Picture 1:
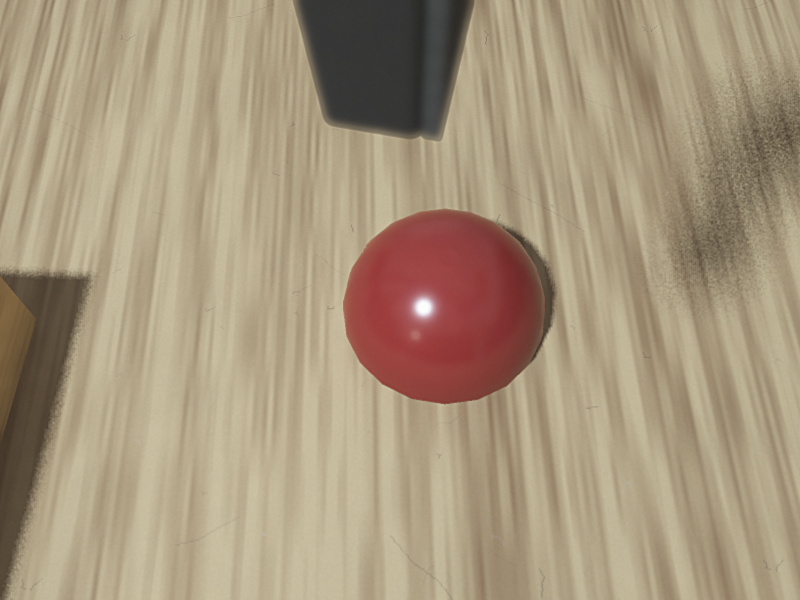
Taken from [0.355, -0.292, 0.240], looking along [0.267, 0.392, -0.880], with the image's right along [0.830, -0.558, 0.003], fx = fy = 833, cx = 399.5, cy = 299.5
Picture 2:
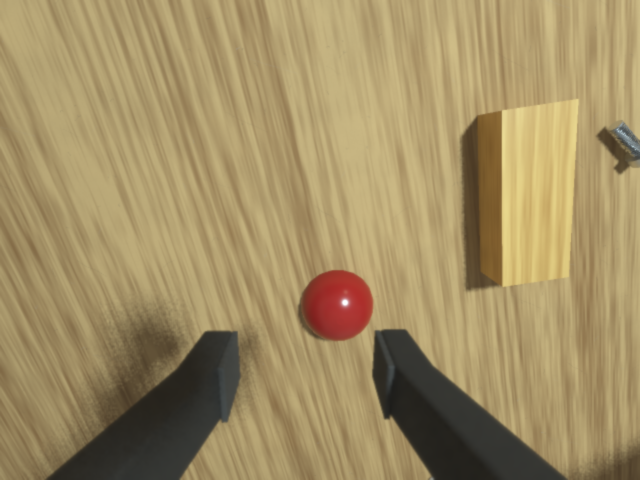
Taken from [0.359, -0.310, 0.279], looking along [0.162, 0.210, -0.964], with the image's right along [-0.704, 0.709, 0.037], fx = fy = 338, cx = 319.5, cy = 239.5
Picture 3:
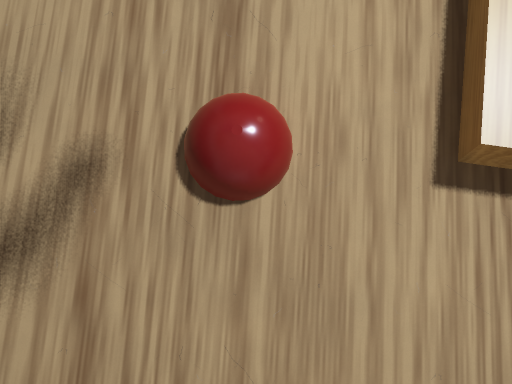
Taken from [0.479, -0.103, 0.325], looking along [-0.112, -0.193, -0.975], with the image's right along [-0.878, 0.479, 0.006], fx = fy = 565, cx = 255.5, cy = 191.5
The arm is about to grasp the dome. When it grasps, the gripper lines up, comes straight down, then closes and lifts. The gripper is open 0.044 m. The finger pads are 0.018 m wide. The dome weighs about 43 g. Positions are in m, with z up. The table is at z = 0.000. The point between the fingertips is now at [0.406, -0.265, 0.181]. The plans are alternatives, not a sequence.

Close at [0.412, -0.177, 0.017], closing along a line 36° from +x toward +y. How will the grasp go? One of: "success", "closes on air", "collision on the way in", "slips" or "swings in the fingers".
collision on the way in

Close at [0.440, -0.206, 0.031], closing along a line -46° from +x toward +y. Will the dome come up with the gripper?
No

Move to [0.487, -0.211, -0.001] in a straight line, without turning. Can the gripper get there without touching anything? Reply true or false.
false

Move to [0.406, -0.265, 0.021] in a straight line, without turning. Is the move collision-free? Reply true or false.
true
